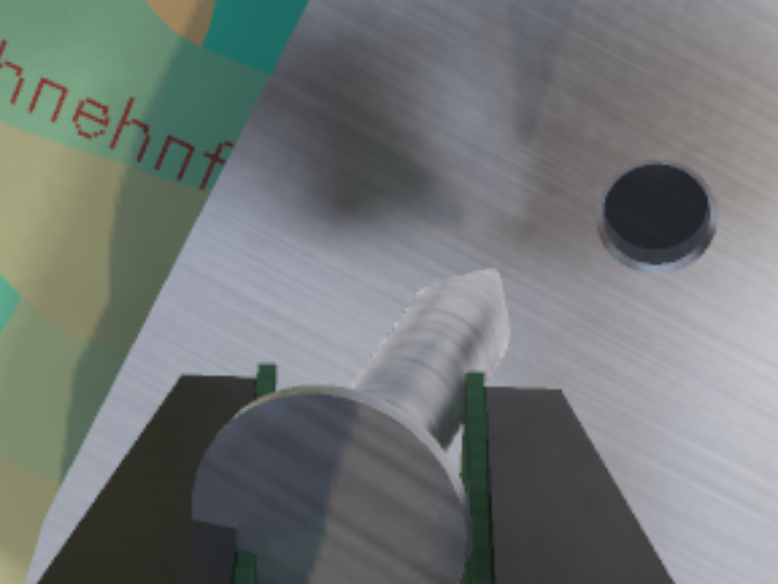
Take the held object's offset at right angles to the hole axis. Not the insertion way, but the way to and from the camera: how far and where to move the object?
3 mm closer to the camera

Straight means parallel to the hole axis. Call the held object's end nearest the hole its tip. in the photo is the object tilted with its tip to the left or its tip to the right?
right

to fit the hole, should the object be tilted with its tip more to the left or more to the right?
left

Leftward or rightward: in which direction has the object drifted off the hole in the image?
Leftward
